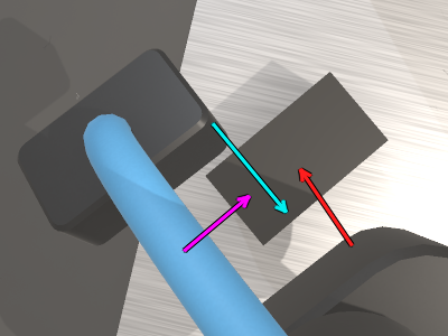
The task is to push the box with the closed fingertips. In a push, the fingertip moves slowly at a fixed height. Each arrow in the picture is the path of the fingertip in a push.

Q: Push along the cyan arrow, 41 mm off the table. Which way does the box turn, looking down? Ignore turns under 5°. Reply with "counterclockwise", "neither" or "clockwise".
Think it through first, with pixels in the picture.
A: The push goes from (213, 124) to (285, 211).
In the picture, it goes mostly down.
The center of mass is at (294, 159).
The push's line passes left of the center of mass.
Pushing down, left of the center of mass, turns it counterclockwise.
Answer: counterclockwise
